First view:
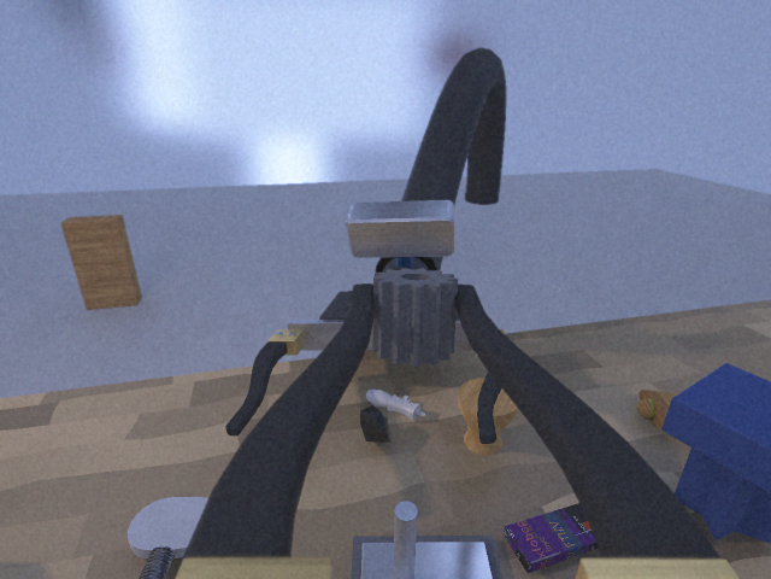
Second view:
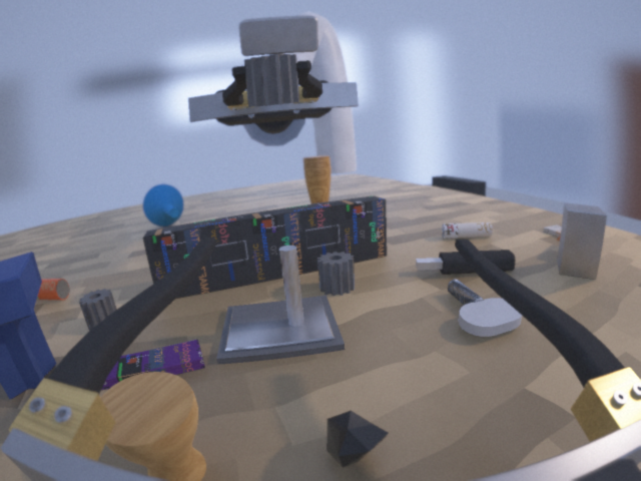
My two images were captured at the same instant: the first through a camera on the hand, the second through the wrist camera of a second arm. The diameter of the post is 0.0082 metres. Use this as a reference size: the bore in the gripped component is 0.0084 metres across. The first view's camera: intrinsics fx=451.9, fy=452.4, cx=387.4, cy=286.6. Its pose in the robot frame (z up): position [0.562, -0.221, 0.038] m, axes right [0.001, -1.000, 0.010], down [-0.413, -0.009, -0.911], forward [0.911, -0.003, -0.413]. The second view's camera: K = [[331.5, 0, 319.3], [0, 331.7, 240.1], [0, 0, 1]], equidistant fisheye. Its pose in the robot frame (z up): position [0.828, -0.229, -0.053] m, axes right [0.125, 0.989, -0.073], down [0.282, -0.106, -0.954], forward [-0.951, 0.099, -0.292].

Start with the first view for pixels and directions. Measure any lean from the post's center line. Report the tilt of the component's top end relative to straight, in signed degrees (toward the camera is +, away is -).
-10.4°
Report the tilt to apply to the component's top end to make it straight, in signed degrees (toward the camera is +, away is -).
+10.4°
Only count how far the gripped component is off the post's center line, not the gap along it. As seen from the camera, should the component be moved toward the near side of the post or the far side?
far
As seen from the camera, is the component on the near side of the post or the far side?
near
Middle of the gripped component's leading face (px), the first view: (413, 349)
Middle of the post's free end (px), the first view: (406, 510)
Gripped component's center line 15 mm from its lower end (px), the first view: (414, 300)
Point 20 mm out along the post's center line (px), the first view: (407, 469)
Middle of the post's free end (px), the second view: (287, 248)
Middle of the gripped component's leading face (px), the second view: (274, 103)
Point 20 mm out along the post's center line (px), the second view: (283, 207)
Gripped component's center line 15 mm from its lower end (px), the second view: (271, 71)
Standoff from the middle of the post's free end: 68 mm
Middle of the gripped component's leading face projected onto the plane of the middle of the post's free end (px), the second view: (287, 247)
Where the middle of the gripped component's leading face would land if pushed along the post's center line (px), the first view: (406, 514)
